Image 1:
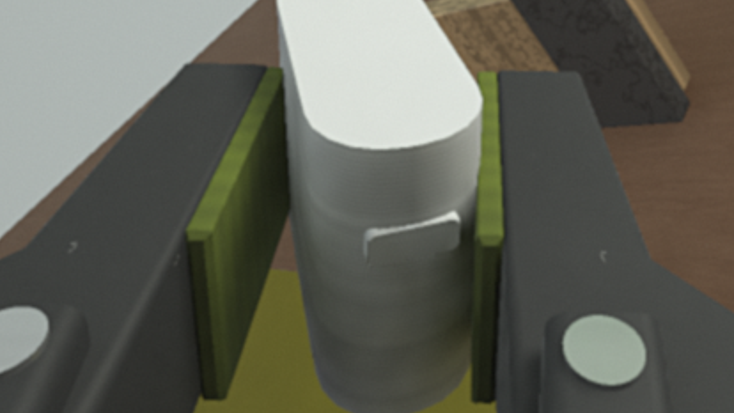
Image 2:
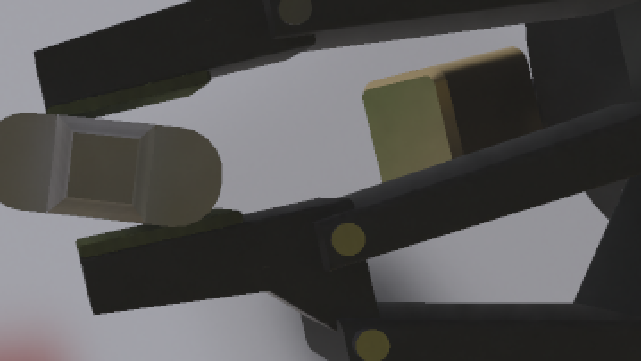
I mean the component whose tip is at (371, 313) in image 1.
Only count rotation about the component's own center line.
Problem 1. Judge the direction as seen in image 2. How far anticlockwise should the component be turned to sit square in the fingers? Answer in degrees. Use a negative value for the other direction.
19

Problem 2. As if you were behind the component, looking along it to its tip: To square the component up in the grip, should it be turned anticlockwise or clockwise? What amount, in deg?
19 degrees clockwise
